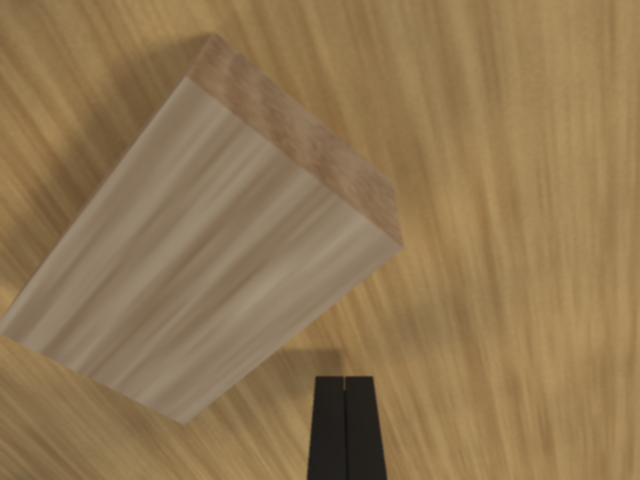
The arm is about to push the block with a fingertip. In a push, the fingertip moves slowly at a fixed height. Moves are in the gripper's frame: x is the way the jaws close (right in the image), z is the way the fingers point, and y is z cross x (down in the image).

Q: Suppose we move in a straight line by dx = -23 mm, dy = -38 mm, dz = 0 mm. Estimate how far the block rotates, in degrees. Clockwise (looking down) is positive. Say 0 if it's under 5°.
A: 0

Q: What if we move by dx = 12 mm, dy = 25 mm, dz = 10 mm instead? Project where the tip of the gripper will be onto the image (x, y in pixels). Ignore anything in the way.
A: (384, 423)

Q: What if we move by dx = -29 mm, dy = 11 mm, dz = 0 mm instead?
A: (233, 423)

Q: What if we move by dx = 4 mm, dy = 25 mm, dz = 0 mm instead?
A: (357, 454)

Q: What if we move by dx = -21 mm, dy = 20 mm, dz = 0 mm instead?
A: (265, 442)

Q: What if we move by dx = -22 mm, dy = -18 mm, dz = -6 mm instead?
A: (248, 367)
